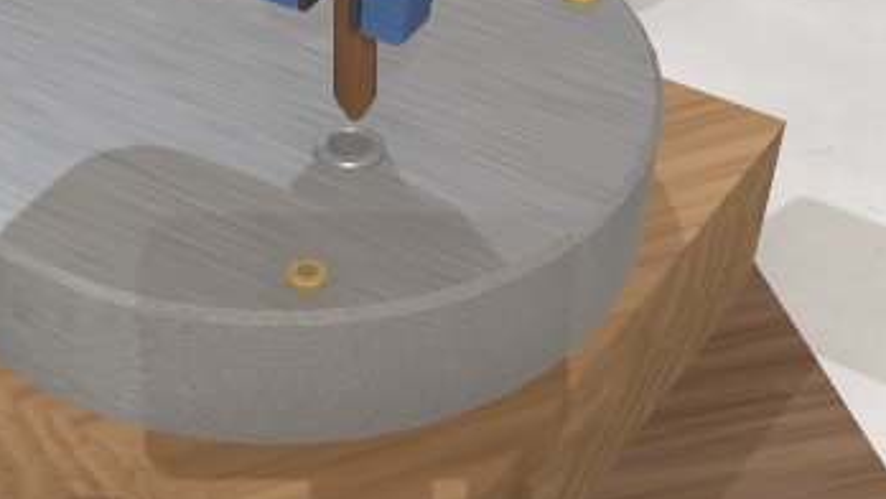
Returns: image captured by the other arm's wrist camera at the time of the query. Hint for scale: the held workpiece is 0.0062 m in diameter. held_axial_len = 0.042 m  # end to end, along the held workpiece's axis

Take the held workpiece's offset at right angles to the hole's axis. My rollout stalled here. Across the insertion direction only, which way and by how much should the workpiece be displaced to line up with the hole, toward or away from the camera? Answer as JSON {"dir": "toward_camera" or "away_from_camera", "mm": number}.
{"dir": "toward_camera", "mm": 3.9}

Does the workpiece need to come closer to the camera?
Yes.

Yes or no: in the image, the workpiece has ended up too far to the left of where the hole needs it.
No

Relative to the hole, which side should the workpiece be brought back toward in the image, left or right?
Left
